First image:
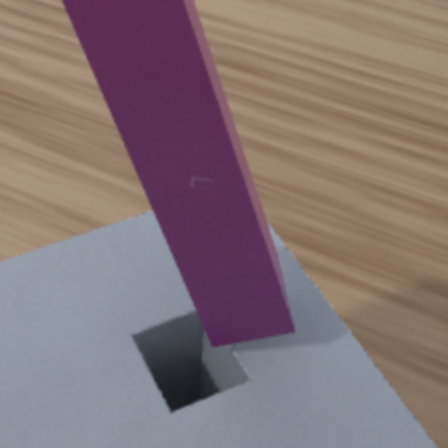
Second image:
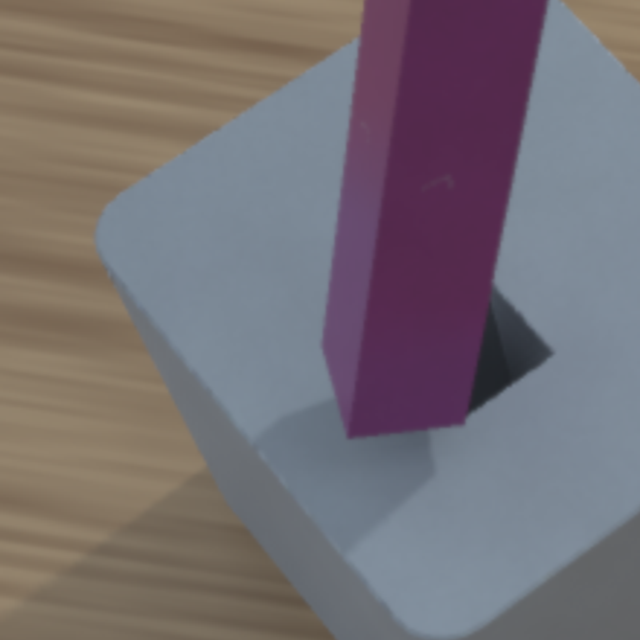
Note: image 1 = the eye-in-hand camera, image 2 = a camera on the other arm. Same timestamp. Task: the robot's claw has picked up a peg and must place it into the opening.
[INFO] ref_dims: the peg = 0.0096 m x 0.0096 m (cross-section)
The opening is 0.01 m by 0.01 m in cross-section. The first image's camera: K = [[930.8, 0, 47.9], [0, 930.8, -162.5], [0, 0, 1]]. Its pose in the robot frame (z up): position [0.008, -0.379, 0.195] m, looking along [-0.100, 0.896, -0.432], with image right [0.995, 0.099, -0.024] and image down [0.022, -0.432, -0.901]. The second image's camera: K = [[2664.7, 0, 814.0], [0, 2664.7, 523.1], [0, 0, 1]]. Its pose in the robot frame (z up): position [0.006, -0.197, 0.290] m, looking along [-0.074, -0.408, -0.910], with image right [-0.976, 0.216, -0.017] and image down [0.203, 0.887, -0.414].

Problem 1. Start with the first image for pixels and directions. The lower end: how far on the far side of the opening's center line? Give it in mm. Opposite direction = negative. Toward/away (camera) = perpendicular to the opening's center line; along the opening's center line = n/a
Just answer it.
+5.4
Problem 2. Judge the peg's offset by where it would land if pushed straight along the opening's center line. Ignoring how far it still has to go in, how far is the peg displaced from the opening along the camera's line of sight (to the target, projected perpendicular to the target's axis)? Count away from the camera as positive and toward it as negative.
+5.4 mm
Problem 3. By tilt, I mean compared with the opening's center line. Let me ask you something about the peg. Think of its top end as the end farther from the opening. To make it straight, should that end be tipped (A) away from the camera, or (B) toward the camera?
A
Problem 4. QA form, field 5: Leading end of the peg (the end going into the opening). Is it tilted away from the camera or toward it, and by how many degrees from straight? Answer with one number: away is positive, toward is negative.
11°
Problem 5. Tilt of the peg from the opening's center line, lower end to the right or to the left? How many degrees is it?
15° right
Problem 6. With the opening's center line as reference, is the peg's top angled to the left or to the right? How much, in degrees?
15° left
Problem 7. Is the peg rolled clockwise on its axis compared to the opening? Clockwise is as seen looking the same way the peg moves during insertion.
Yes
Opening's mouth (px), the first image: (189, 356)
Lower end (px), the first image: (245, 299)
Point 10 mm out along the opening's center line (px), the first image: (193, 296)
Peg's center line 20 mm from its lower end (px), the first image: (207, 197)
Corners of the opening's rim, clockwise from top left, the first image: (131, 334), (205, 306), (250, 378), (171, 411)
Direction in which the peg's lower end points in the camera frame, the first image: [0.31, 0.80, 0.52]
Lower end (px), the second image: (392, 385)
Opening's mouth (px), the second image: (470, 346)
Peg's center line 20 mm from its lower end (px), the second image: (419, 220)
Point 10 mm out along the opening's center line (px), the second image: (453, 287)
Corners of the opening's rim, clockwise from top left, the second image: (386, 340), (483, 273), (554, 353), (457, 422)
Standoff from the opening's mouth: 4.4 mm
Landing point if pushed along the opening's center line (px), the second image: (401, 410)
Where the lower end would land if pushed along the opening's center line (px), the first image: (243, 324)
